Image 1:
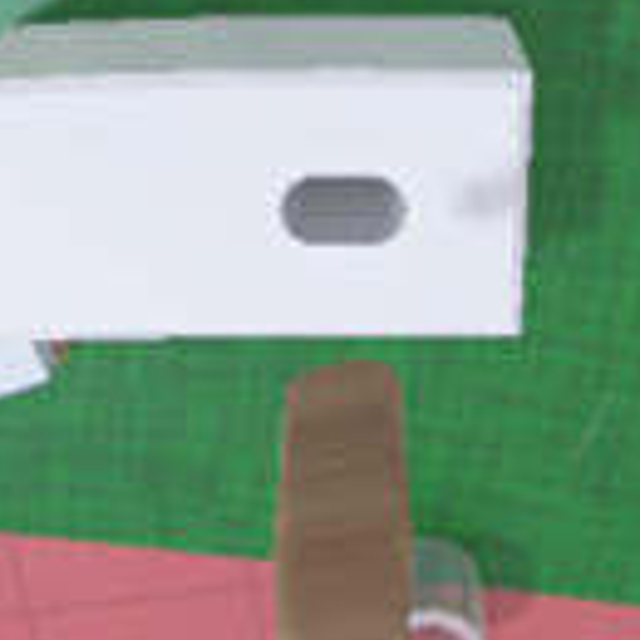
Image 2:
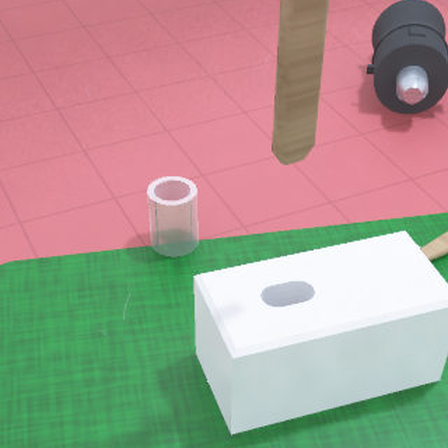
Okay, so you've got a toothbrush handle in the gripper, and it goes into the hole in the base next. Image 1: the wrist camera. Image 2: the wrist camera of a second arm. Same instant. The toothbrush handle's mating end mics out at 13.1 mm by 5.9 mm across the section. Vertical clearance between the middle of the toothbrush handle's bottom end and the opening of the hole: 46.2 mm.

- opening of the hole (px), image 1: x=343, y=210
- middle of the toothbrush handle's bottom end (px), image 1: x=343, y=376
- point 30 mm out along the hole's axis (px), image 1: x=342, y=287
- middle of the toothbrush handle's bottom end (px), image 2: x=292, y=159
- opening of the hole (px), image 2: x=287, y=293
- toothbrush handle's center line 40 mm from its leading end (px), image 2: x=303, y=16
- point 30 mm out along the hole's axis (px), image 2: x=294, y=216
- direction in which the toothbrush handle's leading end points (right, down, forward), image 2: [-0.01, 0.69, 0.73]
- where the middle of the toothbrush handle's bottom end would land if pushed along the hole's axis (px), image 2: x=282, y=284
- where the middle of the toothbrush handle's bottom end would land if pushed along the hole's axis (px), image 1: x=343, y=242

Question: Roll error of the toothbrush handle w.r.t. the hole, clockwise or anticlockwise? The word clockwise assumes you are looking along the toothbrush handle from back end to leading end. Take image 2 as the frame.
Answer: anticlockwise

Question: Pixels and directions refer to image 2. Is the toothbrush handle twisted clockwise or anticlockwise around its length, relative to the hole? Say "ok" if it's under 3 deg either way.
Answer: anticlockwise

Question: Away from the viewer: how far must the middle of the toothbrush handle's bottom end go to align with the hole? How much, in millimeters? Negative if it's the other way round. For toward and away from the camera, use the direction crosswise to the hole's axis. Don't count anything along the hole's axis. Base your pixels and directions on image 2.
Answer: -4.3

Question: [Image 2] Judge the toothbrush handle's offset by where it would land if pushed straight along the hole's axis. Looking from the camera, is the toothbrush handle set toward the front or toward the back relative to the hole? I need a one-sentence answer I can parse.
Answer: It is set toward the back.
